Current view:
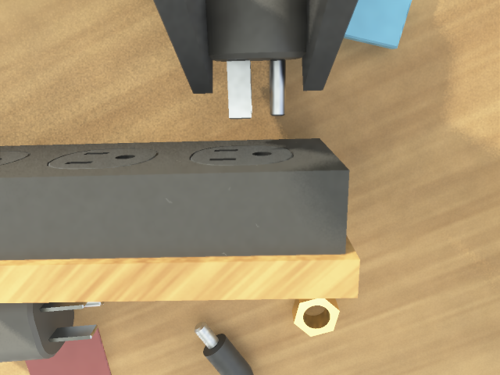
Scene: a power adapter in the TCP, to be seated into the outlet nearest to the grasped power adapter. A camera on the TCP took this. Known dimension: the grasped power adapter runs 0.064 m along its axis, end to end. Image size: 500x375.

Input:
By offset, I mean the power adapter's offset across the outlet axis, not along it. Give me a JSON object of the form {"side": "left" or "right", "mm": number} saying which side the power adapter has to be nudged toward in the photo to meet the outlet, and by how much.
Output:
{"side": "left", "mm": 5.2}
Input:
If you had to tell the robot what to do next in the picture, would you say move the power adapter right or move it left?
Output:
I'd say move it left.
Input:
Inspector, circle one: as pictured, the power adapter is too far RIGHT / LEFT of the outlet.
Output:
Right
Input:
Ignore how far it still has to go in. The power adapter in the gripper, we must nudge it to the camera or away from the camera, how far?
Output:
To the camera, 5.4 mm.
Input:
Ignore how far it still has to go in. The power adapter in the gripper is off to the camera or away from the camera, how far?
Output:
Away from the camera, 5.4 mm.
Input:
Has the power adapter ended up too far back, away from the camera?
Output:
Yes
